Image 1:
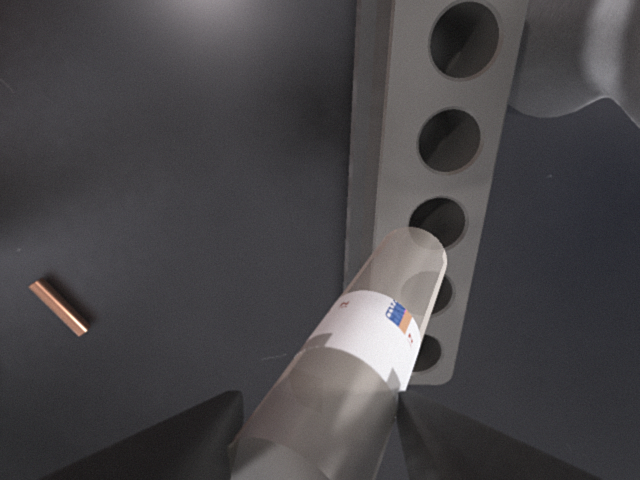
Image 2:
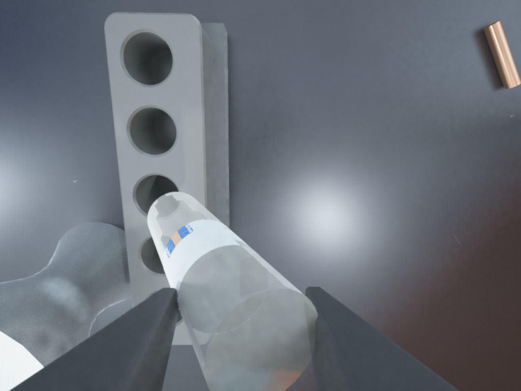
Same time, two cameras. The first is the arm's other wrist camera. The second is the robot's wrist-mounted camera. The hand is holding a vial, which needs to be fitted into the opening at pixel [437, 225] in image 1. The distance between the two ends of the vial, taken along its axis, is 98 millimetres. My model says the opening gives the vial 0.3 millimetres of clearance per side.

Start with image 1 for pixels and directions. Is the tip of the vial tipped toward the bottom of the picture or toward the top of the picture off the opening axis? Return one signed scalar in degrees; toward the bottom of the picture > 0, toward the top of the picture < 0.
-1

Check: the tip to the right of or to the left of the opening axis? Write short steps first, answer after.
Tip at [411, 257], opening at [437, 225]
Gap along the axis ≈ 35.9 mm
Pushed straight in, it lands at [395, 223]
Its miss has a component of 42.6 px to the left
Scale that way ≈ 2.11 px/mm
Offset = 42.6 / 2.11 = 20.2 mm
Answer: Left

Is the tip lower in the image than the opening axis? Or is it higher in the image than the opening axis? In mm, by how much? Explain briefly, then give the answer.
Tip at [411, 257], opening at [437, 225]
Gap along the axis ≈ 35.9 mm
Pushed straight in, it lands at [395, 223]
Its miss has a component of 1.7 px toward the top of the picture
Scale that way ≈ 1.97 px/mm
Offset = 1.7 / 1.97 = 0.9 mm
Answer: 0.9 mm higher

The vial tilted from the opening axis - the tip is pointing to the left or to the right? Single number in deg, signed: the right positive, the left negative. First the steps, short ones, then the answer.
Tip at [411, 257]
50 mm back along its center line: [371, 333]
If it were straight, that would be at [453, 341]
The difference has a component of 77.7 px to the left
At about 3.67 px/mm, that's 77.7 / 3.67 = 21.2 mm
Its tail end leans asin(21.2 / 50) = 25° that way, so its tip points to the right
Answer: 25
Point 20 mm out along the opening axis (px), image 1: [450, 242]
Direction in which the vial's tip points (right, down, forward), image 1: [0.42, -0.39, 0.82]
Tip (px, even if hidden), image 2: [175, 217]
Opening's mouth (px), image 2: [157, 197]
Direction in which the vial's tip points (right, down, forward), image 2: [-0.43, -0.20, 0.88]
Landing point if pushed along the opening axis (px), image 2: [190, 198]
